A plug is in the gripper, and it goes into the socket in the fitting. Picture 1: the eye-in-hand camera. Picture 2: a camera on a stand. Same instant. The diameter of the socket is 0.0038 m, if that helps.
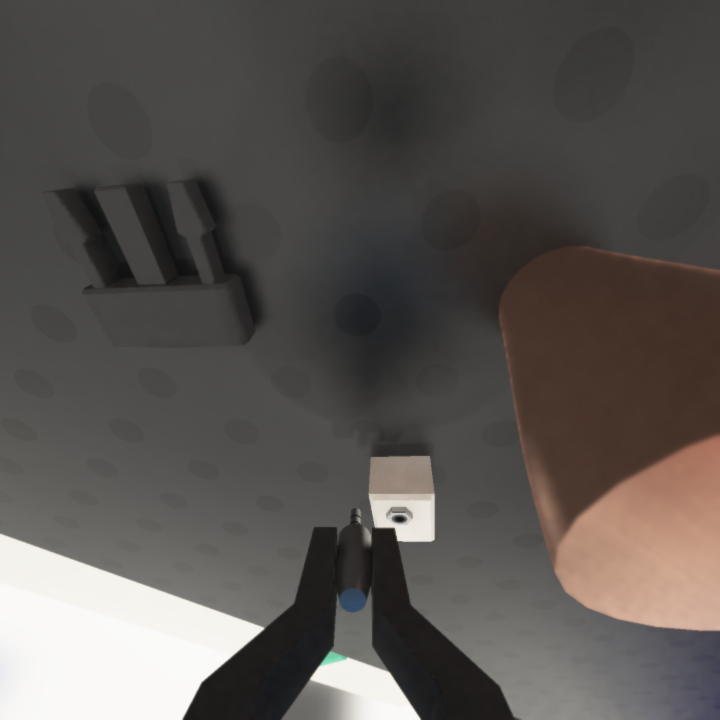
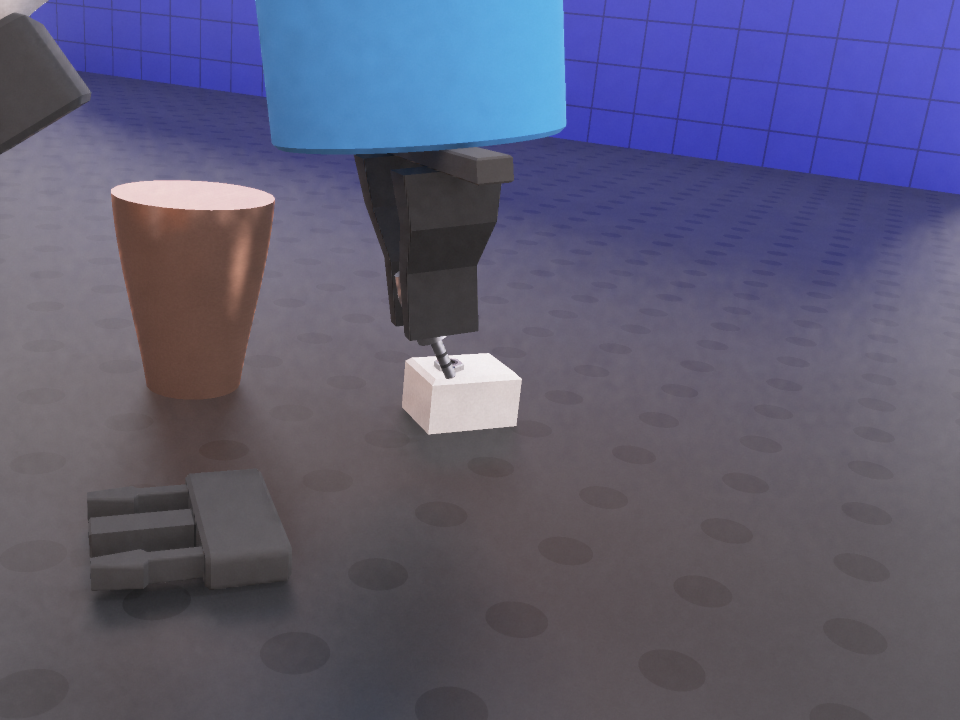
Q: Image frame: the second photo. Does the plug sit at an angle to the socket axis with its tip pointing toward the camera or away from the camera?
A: away
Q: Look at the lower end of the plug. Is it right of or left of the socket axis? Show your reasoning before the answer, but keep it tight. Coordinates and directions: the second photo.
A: Tip at (451,377), socket at (449,361)
Gap along the axis ≈ 0.7 mm
Pushed straight in, it lands at (451,379)
Its miss has a component of 3.5 px right
Scale that way ≈ 3.25 px/mm
Offset = 3.5 / 3.25 = 1.1 mm
So: right
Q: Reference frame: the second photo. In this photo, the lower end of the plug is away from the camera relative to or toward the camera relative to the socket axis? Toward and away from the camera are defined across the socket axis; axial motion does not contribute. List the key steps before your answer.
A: The second photo: tip at (451,377), socket at (449,361)
The first photo: tip at (355,511), socket at (399,519)
Let g be the gap along the axis, d the offset away from the second photo's camera, and s the offset to the right in the second photo
s ≈ 1.1 mm
In the second photo it looks -4.6 mm out along the axis: 0.95 g + 0.33 d = -4.6
In the first photo it looks -15.2 mm across the axis (right is positive): 0.92 d - 0.39 s = -15.2
Solving: g = 0.7 mm, d = -16.1 mm
So: toward
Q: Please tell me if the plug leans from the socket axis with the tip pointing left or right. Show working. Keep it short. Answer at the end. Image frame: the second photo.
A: Tip at (451,377)
10 mm back along its center line: (438,348)
If it were straight, that would be at (454,345)
The difference has a component of 15.1 px left
At about 3.38 px/mm, that's 15.1 / 3.38 = 4.5 mm
Its tail end leans asin(4.5 / 10) = 27° that way, so its tip points right
So: right
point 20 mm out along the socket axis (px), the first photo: (401,582)
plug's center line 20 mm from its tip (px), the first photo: (354,553)
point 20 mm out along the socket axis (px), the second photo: (454,300)
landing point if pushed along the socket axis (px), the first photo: (356,509)
